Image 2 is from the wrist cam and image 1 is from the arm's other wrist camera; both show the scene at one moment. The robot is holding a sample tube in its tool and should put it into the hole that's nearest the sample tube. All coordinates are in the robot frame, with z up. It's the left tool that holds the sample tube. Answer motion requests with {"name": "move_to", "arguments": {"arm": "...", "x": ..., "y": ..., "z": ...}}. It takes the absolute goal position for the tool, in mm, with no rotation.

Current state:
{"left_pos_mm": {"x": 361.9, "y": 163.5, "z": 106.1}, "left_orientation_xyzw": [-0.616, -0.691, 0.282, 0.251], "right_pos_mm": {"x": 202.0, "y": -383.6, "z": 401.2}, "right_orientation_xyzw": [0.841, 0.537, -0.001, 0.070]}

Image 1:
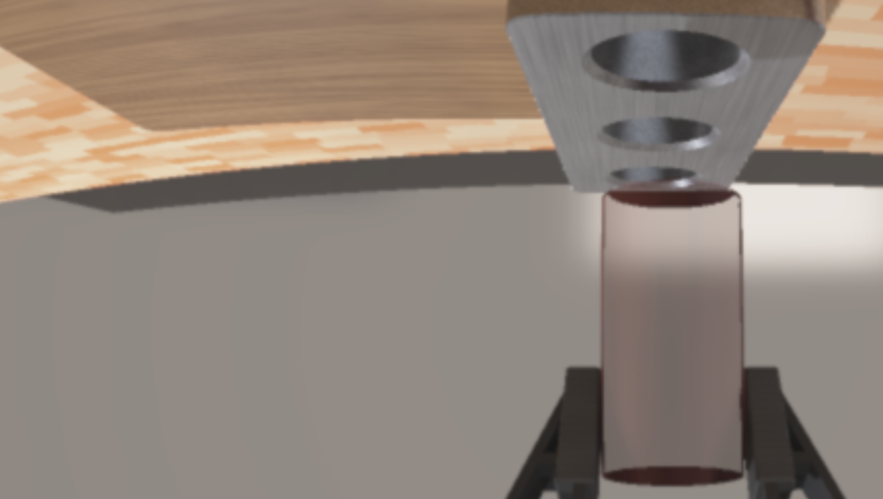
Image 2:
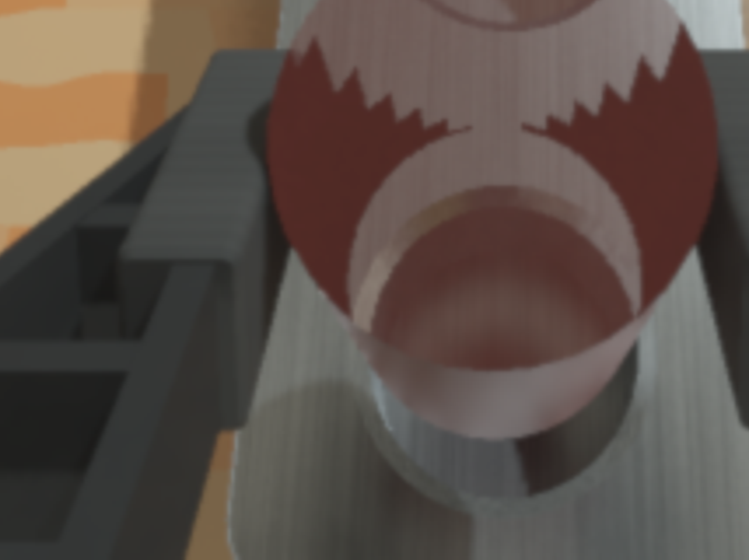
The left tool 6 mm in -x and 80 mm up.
{"name": "move_to", "arguments": {"arm": "left", "x": 355.9, "y": 163.5, "z": 186.1}}

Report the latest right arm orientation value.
[0.841, 0.537, -0.001, 0.070]
